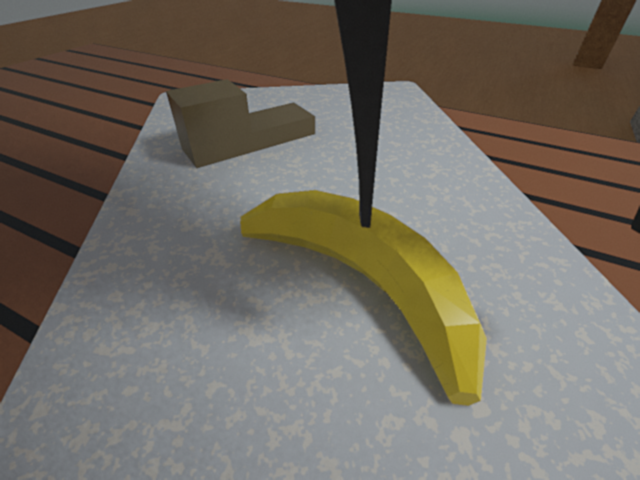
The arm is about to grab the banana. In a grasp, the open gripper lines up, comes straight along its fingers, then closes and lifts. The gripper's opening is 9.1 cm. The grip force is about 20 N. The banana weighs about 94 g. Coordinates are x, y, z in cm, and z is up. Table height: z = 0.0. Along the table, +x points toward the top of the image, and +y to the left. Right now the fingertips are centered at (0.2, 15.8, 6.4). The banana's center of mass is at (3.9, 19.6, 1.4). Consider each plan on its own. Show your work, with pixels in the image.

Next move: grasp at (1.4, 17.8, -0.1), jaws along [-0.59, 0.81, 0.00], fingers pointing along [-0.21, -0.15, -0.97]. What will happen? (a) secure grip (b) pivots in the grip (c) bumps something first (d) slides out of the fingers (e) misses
Open fingertips: (333, 362) and (464, 272)
Their height above the table: -0.1 cm
Way in: a finger hits the table at (459, 267).
Answer: c

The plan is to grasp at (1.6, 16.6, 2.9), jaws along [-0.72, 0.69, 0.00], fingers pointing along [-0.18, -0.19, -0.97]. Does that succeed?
Open fingertips: (382, 333) and (489, 221)
Their height above the table: 2.9 cm
Way in: clear.
The fingers overlap it by 0.2 cm from their tips.
They meet a corner or a slope.
That's too steep for friction to hold.
Answer: No.
